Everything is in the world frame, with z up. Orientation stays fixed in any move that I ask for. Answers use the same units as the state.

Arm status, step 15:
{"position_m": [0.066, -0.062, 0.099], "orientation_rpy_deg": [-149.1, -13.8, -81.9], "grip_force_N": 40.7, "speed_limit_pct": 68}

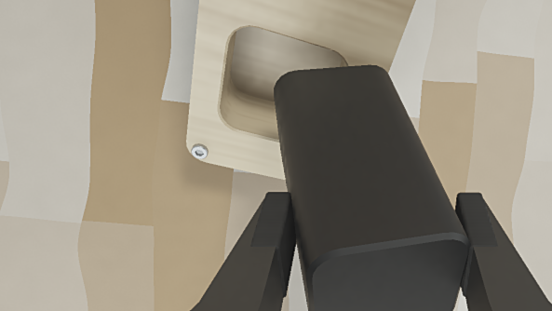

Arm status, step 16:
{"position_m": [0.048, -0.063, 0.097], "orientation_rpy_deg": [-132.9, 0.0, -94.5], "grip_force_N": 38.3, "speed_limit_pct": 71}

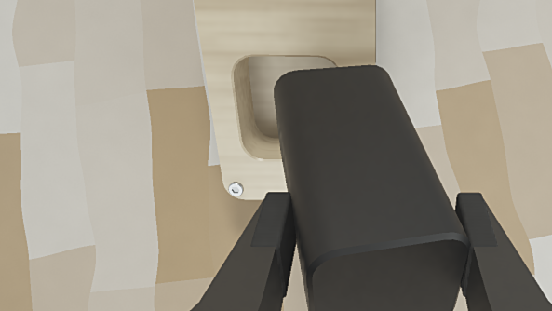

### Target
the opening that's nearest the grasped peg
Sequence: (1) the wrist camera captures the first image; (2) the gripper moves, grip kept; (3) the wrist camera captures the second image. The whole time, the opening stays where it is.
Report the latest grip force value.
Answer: 38.3 N

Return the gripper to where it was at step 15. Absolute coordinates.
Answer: [0.066, -0.062, 0.099]

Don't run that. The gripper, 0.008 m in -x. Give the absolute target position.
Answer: [0.040, -0.063, 0.097]
